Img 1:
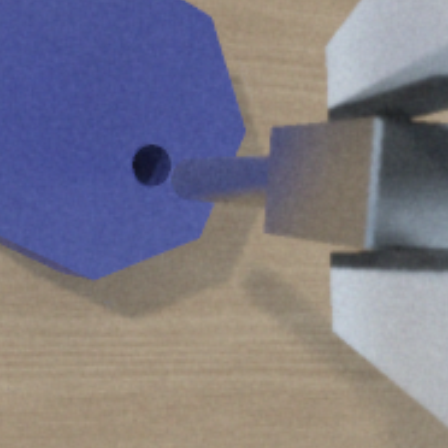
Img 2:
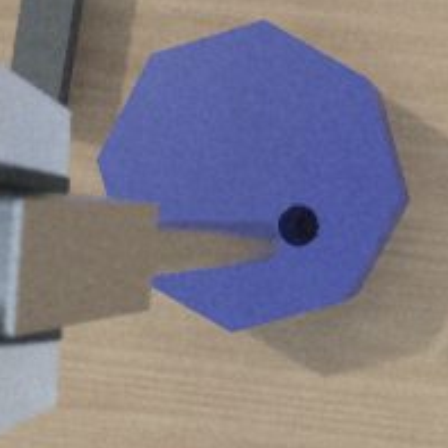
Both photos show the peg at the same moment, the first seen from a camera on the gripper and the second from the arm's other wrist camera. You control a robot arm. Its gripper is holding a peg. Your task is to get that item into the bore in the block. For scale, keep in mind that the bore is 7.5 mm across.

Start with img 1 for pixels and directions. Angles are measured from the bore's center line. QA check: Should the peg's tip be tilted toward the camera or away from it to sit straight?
The tip should be tilted 7° toward the camera.
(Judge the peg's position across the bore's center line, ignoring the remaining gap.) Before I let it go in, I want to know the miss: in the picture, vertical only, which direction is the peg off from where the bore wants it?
Down
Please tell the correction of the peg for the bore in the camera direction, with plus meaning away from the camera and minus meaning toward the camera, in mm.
+2.0 mm
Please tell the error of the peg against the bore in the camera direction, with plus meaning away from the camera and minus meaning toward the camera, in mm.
-2.0 mm
